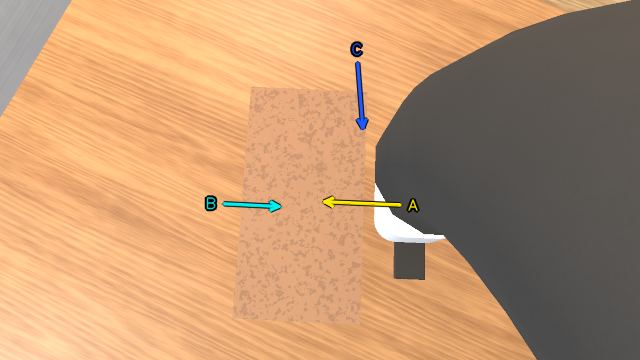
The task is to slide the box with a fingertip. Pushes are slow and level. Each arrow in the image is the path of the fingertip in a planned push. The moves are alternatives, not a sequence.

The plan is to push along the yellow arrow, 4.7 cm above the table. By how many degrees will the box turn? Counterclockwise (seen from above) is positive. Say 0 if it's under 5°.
0

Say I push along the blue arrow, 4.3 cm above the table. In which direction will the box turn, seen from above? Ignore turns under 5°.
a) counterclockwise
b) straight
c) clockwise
c
